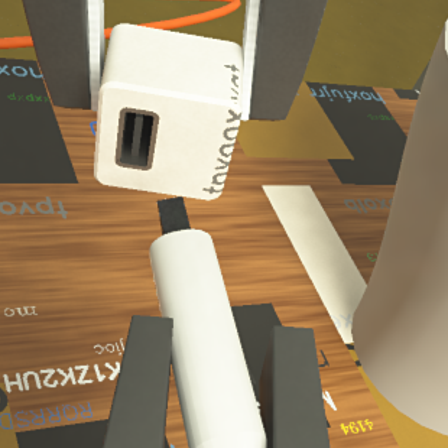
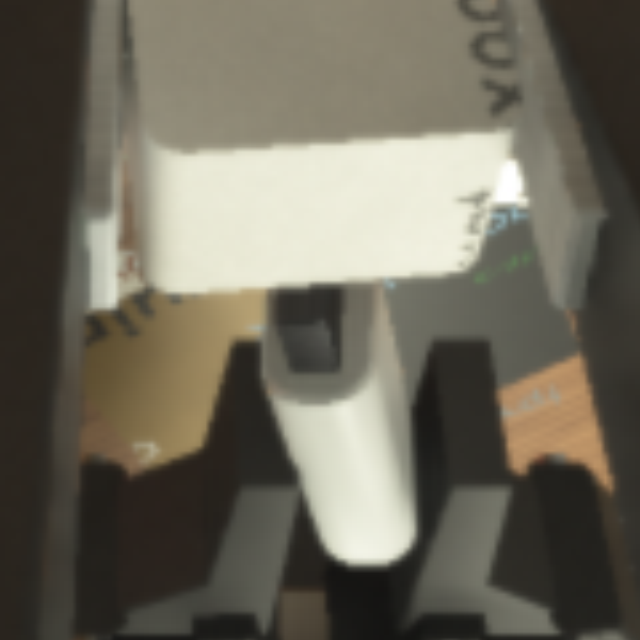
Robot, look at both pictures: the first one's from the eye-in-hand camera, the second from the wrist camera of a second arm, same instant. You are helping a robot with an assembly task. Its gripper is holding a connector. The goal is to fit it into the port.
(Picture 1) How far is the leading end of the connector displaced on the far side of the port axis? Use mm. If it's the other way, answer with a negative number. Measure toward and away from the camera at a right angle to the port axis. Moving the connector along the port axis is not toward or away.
1
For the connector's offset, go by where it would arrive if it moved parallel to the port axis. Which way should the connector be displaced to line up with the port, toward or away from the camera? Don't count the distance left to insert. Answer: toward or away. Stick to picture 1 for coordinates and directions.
toward
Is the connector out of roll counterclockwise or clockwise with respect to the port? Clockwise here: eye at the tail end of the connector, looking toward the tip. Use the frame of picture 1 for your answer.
counterclockwise
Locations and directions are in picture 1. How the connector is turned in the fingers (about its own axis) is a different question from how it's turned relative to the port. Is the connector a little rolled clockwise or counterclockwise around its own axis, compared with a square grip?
counterclockwise
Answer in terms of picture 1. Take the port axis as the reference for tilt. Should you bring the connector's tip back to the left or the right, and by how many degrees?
The right, 14°
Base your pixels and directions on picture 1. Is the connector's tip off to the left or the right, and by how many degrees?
The left, 14°
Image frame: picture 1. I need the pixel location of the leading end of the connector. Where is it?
x=172, y=220
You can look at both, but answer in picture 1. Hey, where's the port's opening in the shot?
x=136, y=140
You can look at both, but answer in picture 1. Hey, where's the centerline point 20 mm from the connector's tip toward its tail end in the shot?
x=195, y=316
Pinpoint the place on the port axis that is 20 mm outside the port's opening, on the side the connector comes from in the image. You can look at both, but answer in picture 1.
x=124, y=222
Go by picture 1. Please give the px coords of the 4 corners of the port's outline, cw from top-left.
x=125, y=111, x=154, y=115, x=146, y=167, x=119, y=162
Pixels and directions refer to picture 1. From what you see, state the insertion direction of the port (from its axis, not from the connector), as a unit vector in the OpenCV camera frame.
[0.03, -0.79, 0.61]
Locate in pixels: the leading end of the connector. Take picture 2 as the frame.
x=303, y=261
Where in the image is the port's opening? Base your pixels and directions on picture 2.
x=222, y=161
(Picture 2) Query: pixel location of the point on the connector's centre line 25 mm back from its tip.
x=343, y=399
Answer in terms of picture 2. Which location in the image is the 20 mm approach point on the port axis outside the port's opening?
x=209, y=300
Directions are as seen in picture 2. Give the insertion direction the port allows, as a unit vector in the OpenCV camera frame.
[0.02, -0.64, -0.76]
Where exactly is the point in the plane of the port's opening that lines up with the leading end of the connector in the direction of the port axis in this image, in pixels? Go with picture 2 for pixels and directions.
x=323, y=140
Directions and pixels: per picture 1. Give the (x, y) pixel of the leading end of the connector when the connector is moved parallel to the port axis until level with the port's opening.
x=179, y=151
